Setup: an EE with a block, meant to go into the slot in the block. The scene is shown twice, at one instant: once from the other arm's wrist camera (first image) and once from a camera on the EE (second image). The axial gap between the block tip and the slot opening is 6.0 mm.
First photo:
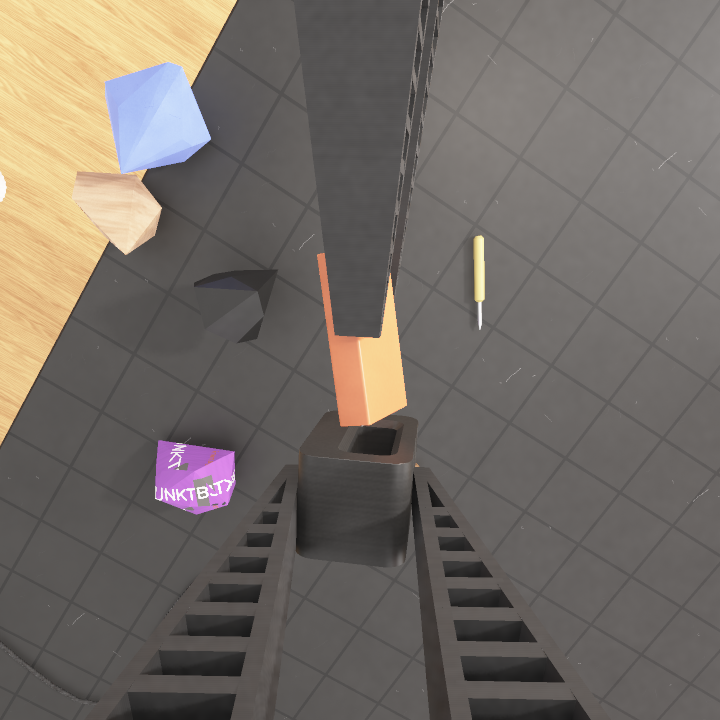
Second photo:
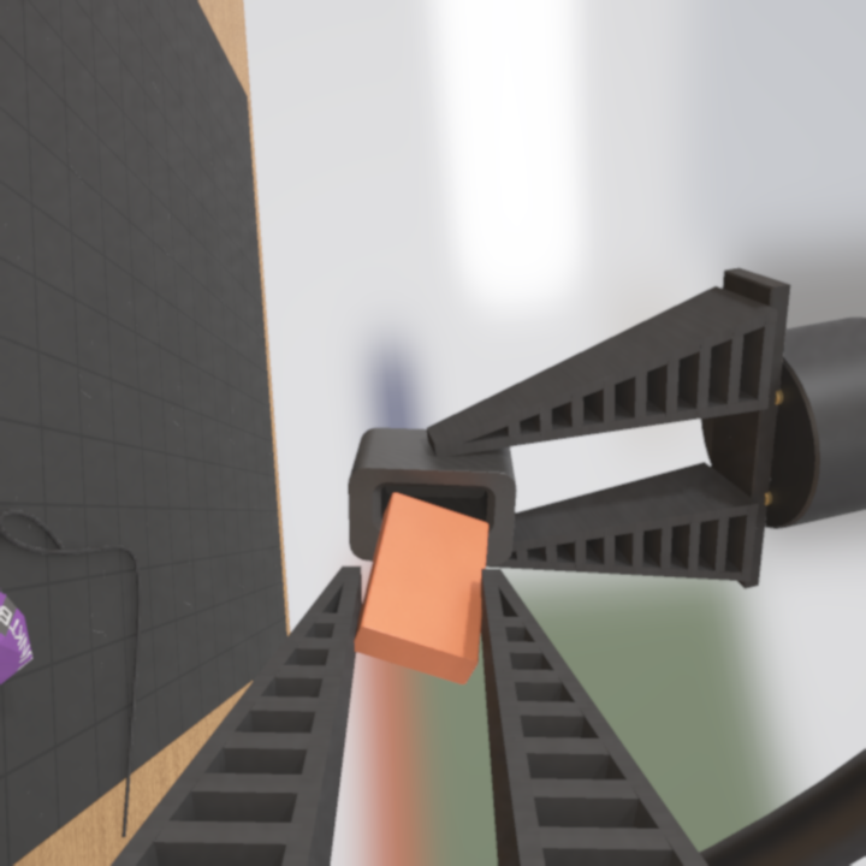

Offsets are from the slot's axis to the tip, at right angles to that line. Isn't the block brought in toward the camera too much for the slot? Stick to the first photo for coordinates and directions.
Yes

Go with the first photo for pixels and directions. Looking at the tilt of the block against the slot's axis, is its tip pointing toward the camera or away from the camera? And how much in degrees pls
5.4° toward

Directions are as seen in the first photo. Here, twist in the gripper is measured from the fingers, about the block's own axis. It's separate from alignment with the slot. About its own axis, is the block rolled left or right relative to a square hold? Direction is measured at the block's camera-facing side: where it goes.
Left

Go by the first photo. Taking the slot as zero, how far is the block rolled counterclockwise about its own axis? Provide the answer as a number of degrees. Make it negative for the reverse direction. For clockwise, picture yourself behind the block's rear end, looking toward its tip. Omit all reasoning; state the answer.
-18.1
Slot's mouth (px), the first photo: [373, 435]
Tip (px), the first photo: [375, 415]
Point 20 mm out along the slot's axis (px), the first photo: [377, 365]
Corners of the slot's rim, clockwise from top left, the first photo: [359, 419], [397, 422], [389, 453], [344, 449]
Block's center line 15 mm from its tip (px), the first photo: [368, 362]
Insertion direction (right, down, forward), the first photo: [-0.05, 0.98, 0.20]
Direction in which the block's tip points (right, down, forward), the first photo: [0.13, 0.99, 0.10]
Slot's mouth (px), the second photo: [433, 509]
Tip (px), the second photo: [436, 519]
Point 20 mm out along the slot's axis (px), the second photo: [431, 548]
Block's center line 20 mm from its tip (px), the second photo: [427, 573]
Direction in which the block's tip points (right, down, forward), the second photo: [0.10, -0.57, 0.81]
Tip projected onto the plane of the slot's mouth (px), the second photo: [436, 508]
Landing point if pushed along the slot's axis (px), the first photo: [374, 436]

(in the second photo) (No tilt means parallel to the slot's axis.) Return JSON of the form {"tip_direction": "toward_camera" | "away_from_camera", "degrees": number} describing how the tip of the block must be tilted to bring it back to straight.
{"tip_direction": "away_from_camera", "degrees": 11.3}
